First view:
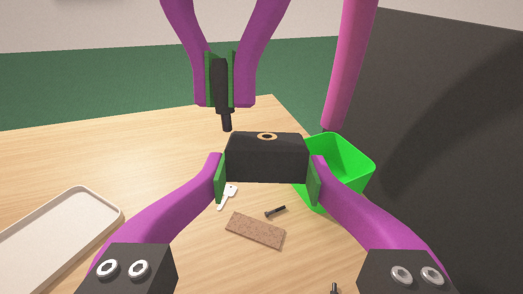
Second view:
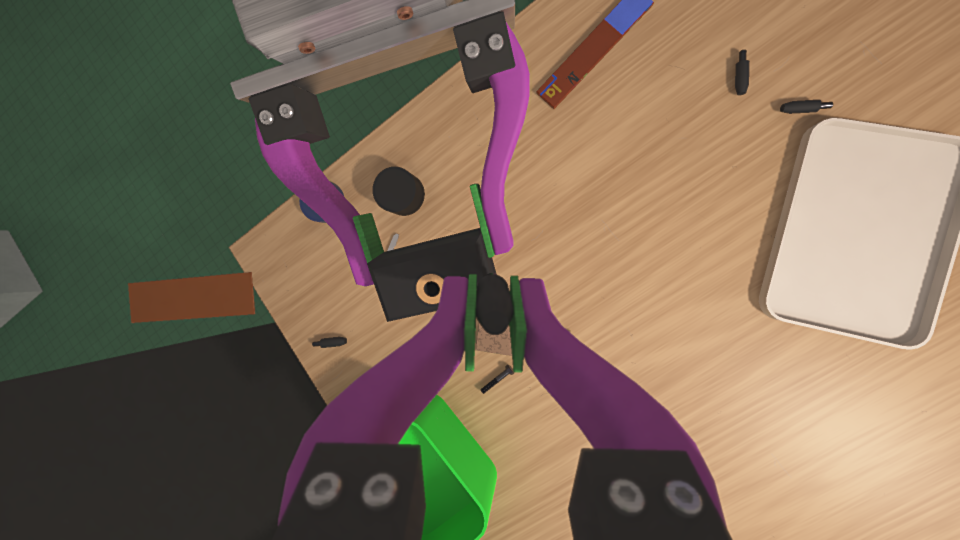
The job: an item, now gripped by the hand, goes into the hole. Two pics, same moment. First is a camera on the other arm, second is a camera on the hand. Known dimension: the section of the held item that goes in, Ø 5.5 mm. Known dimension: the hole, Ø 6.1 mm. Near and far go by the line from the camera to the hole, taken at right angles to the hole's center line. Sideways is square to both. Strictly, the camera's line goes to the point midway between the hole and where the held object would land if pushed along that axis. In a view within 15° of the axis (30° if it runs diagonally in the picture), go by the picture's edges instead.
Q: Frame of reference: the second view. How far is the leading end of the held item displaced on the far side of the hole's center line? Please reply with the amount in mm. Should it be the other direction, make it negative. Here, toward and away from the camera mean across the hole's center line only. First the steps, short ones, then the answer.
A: The second view: tip at (492, 279), hole at (431, 289)
The first view: tip at (227, 131), hole at (267, 136)
Let g be the gap along the axis, d the offset away from the second view's camera, and s the offset to the right in the second view
s ≈ 18.3 mm
In the second view it looks -14.1 mm out along the axis: 0.38 g + 0.91 d - 0.16 s = -14.1
In the first view it looks 2.0 mm out along the axis: 0.93 g + 0.3 d + 0.22 s = 2.0
Solving: g = 2.1 mm, d = -13.1 mm
=> -13.1

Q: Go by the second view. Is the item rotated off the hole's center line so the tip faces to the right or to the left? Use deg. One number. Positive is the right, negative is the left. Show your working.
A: Tip at (492, 279)
30 mm back along its center line: (494, 311)
If it were straight, that would be at (486, 311)
The difference has a component of 7.3 px to the right
At about 3.66 px/mm, that's 7.3 / 3.66 = 2.0 mm
Its rear end leans asin(2.0 / 30) = 4° that way, so its tip points to the left
=> -4

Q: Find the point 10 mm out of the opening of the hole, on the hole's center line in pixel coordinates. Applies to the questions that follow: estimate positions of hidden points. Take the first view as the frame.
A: (267, 119)

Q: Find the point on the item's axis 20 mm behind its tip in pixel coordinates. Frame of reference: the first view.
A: (223, 95)

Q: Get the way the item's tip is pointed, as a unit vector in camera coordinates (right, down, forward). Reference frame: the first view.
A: [0.05, 0.91, 0.41]

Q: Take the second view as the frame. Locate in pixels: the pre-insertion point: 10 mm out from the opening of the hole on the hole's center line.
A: (425, 298)

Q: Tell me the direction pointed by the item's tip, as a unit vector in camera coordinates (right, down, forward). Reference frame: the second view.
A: [0.01, -0.26, 0.96]

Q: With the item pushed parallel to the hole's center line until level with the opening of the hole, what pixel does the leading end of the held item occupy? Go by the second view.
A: (492, 278)

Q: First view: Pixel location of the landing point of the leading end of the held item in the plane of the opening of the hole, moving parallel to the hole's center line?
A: (227, 134)
